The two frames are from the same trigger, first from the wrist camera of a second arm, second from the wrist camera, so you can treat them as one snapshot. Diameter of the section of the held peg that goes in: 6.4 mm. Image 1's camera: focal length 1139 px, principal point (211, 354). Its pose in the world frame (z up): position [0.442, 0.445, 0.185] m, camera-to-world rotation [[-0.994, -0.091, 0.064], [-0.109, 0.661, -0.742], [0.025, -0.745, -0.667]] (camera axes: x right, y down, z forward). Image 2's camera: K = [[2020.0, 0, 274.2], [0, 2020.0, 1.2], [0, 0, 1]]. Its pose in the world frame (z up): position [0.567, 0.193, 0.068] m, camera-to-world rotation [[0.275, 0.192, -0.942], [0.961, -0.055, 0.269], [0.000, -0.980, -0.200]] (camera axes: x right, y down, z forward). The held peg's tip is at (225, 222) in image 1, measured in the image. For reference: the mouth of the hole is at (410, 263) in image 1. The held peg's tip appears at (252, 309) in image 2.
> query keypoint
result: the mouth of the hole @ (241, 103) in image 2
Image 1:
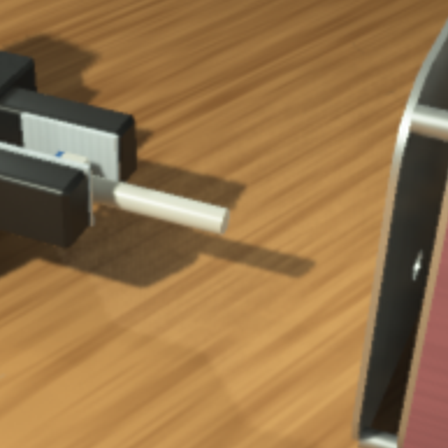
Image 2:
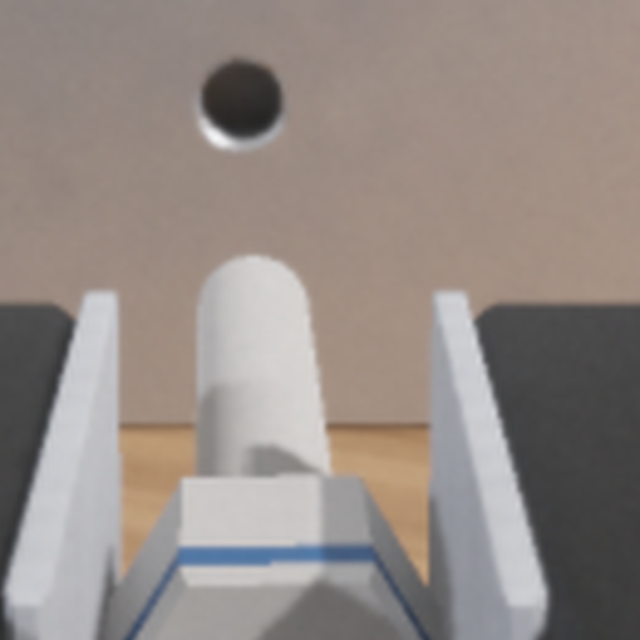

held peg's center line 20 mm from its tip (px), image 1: (147, 202)
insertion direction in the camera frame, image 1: [0.93, 0.27, -0.27]
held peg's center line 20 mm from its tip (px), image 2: (261, 446)
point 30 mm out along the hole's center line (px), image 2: (234, 217)
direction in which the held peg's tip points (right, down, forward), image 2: [-0.03, -0.18, 0.98]
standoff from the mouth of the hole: 45.0 mm
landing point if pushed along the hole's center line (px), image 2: (258, 113)
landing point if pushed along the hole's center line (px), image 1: (408, 269)

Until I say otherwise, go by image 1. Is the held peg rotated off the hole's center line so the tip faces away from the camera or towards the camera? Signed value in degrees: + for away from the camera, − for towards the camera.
2.0

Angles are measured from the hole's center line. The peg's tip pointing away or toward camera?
away
